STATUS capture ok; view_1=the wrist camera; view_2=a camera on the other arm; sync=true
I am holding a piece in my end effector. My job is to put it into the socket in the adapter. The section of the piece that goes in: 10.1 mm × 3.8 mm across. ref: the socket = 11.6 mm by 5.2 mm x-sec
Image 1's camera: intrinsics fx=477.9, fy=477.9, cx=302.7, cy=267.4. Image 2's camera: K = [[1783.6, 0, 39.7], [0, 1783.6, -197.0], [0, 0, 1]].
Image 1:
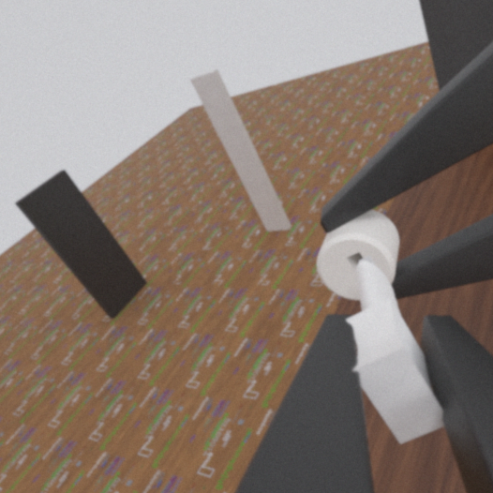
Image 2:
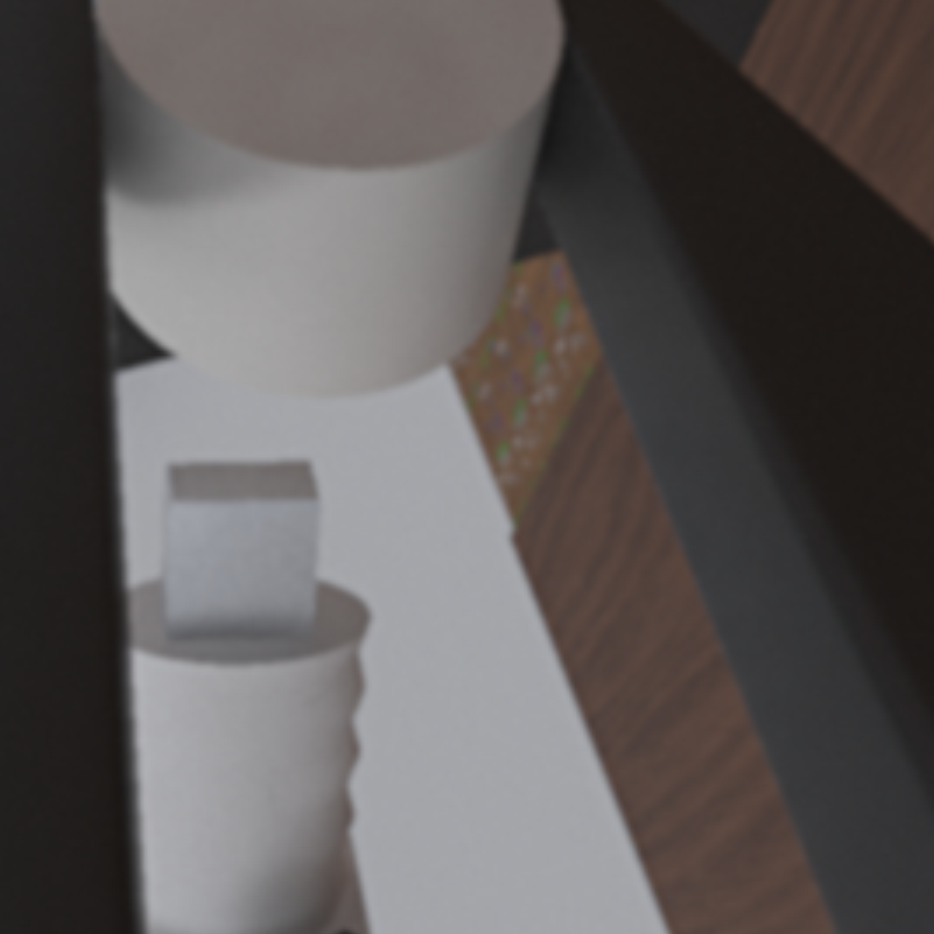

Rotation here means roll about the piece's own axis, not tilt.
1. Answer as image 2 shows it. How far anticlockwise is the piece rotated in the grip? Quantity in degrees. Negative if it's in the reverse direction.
-31
